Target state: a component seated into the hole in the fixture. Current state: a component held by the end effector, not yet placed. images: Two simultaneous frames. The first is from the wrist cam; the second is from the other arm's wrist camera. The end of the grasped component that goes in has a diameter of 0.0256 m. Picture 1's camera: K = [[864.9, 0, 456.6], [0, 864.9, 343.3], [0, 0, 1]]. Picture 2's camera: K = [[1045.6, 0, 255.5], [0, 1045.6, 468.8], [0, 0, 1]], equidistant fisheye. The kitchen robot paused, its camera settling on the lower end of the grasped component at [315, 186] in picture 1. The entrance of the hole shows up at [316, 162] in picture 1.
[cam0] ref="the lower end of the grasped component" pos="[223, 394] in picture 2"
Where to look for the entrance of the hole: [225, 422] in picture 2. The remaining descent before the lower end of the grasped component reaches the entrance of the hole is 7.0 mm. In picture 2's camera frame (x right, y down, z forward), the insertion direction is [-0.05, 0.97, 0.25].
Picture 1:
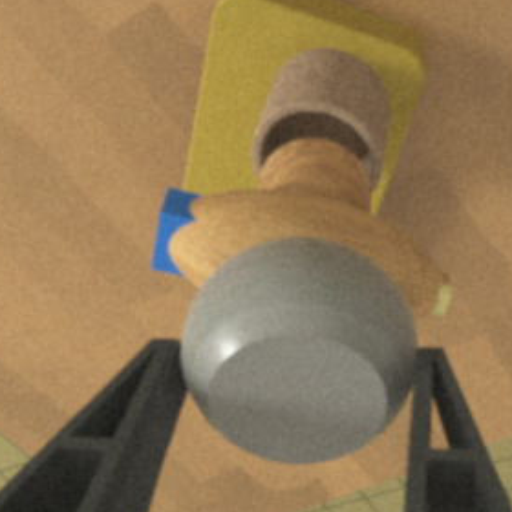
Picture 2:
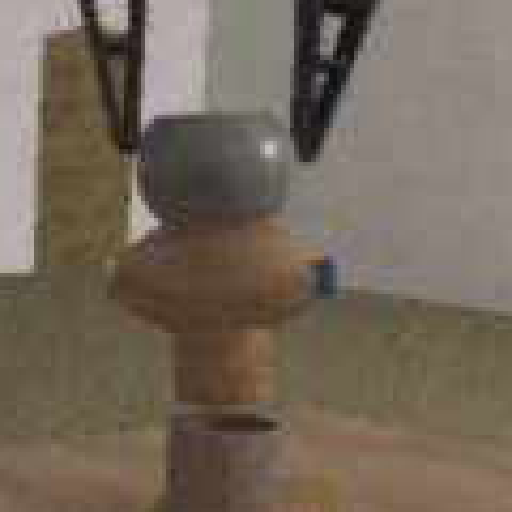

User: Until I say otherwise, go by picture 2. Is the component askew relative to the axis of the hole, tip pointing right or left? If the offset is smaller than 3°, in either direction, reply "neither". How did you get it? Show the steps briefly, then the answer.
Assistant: Tip at [223, 394]
50 mm back along its center line: [217, 207]
If it were straight, that would be at [231, 207]
The difference has a component of 14.4 px left
At about 3.87 px/mm, that's 14.4 / 3.87 = 3.7 mm
Its rear end leans asin(3.7 / 50) = 4° that way, so its tip points right
Answer: Right
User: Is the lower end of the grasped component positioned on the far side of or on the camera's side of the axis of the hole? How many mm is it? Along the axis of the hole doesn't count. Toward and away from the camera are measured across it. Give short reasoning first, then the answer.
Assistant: Picture 2: tip at [223, 394], hole at [225, 422]
Picture 1: tip at [315, 186], hole at [316, 162]
Let g be the gap along the axis, d the offset away from picture 2's camera, and s the offset to the right in picture 2
s ≈ -0.9 mm
In picture 2 it looks 7.2 mm out along the axis: 0.98 g + 0.21 d = 7.2
In picture 1 it looks 5.4 mm out along the axis: 0.53 g + 0.84 d + 0.05 s = 5.4
Solving: g = 6.9 mm, d = 2.1 mm
Answer: 2.1 mm to the far side
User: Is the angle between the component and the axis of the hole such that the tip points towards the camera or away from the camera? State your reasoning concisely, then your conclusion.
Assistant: If it were straight, the component would be seen about 79° from end-on
It's seen about 74° from end-on
Its rear end leans 79 - 74 = 5° towards the camera, so its tip points away from the camera
Answer: Away
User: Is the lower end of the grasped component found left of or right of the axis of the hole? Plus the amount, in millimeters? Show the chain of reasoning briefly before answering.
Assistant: Tip at [223, 394], hole at [225, 422]
Gap along the axis ≈ 7.0 mm
Pushed straight in, it lands at [222, 420]
Its miss has a component of 3.5 px left
Scale that way ≈ 3.73 px/mm
Offset = 3.5 / 3.73 = 0.9 mm
Answer: 0.9 mm left
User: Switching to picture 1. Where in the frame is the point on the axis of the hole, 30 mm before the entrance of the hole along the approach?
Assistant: [299, 236]
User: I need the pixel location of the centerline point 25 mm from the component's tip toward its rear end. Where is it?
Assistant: [311, 244]
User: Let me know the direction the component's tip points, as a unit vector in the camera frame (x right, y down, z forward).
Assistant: [-0.09, -0.63, 0.77]
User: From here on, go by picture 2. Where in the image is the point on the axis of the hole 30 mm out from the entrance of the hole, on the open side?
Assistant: [230, 310]
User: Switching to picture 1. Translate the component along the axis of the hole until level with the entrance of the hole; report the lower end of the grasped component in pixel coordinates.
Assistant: [319, 170]
